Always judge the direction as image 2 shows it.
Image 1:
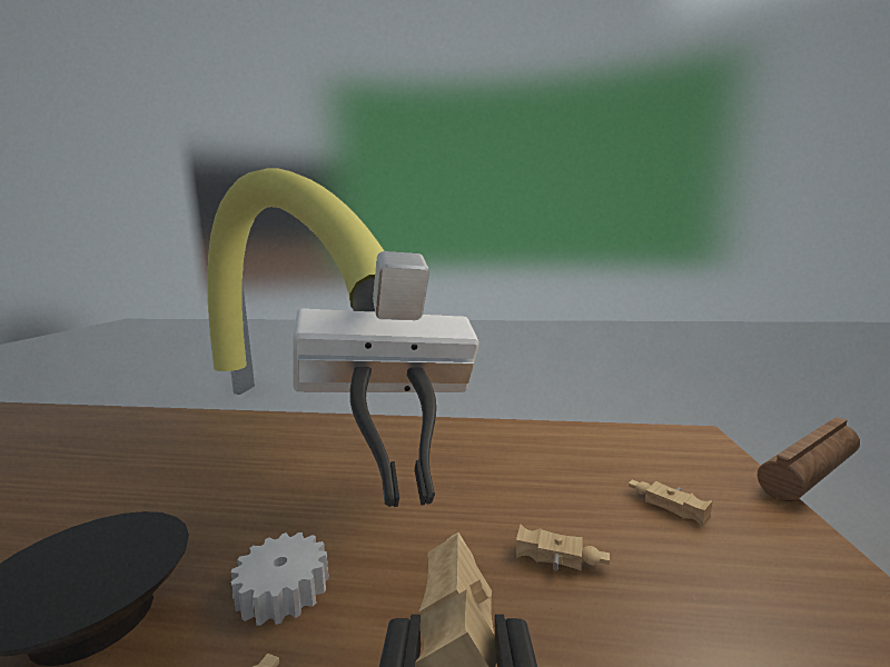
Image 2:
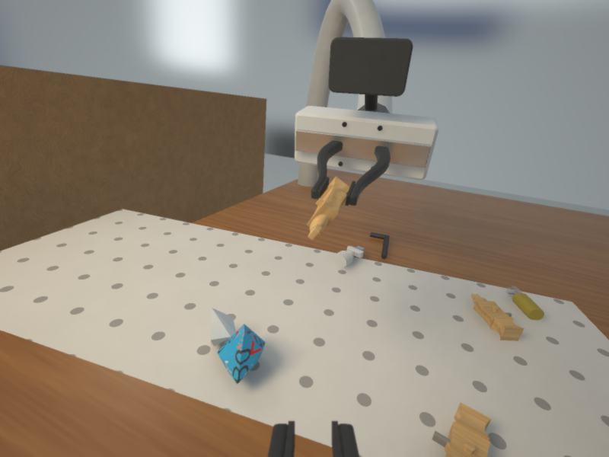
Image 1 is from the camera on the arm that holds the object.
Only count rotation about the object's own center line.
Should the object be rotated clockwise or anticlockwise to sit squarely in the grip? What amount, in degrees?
anticlockwise, 31°

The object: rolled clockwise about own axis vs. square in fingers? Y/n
yes
